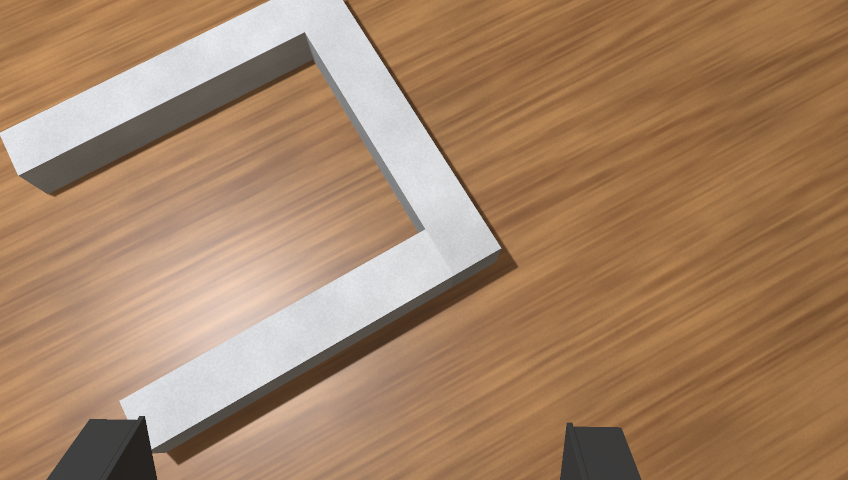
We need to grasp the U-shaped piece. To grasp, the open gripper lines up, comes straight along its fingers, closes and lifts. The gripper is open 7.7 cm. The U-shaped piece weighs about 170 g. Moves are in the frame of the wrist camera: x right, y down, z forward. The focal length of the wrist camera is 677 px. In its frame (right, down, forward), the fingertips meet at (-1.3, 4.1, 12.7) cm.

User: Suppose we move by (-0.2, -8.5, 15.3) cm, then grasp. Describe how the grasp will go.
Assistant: It swings in the fingers, since they grip too far from its center of mass.

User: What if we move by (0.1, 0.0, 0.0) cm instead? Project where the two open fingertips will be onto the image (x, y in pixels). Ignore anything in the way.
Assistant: (158, 454) and (567, 460)

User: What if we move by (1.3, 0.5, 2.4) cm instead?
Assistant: (254, 445) and (599, 450)

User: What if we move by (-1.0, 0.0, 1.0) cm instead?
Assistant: (121, 438) and (500, 445)
